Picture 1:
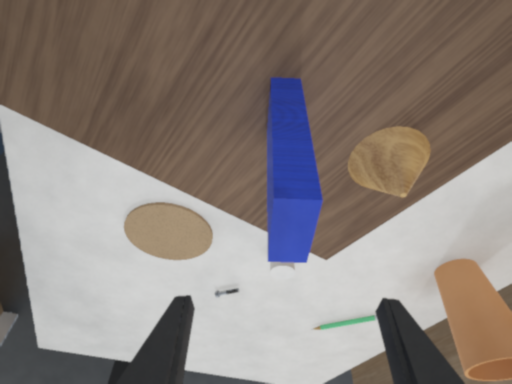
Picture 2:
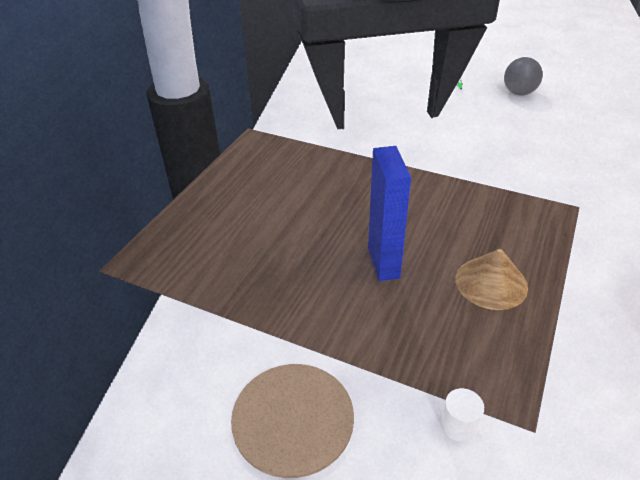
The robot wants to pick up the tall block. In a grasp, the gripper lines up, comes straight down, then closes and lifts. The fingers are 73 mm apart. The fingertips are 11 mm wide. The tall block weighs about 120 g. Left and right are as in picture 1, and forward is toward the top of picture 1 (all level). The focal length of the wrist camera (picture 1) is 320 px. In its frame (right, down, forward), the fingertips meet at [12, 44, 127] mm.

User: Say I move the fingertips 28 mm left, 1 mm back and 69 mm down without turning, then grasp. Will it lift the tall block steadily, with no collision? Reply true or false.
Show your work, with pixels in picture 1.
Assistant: Open fingertips: [163, 185] and [294, 186]
Their height above the table: 92 mm
Way in: a finger hits the tall block at [301, 235].
Answer: false

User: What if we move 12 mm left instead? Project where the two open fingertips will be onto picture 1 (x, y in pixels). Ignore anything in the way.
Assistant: [163, 300] and [347, 303]

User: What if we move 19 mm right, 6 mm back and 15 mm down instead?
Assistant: [243, 276] and [408, 278]

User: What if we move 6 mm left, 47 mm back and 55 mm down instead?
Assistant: [208, 254] and [326, 255]

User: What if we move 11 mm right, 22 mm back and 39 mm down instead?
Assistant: [231, 253] and [370, 254]

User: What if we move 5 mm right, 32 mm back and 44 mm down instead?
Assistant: [222, 255] and [352, 257]

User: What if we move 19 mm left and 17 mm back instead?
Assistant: [155, 319] and [323, 322]
